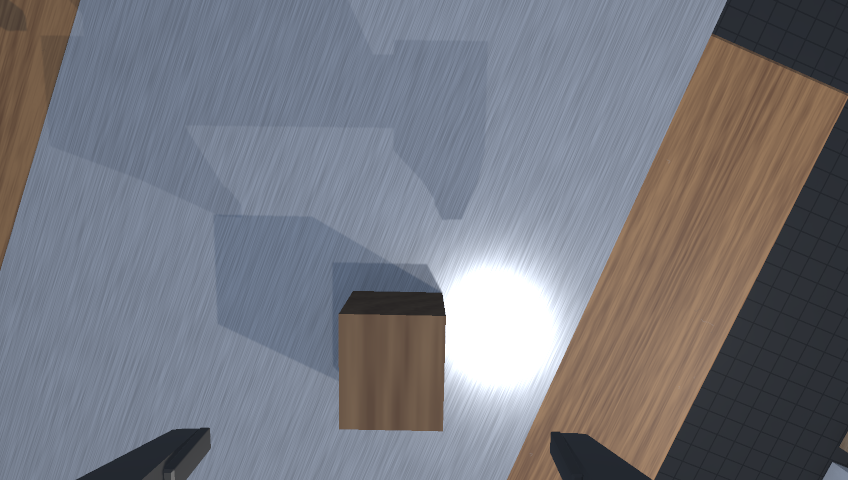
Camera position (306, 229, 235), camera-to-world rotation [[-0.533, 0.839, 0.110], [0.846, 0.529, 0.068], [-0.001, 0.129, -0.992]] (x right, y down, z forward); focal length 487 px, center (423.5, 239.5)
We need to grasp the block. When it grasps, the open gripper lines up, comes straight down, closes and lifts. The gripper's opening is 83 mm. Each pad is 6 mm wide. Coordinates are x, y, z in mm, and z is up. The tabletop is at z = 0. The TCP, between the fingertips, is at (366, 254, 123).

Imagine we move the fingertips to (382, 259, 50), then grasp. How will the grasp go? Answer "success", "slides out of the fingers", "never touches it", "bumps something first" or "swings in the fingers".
never touches it

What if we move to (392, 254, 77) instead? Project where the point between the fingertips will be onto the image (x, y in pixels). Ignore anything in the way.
(352, 429)

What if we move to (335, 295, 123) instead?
(588, 421)

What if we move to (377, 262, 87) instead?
(393, 419)

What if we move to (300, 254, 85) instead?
(503, 203)

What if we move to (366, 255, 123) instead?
(382, 440)

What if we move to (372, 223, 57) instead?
(316, 316)
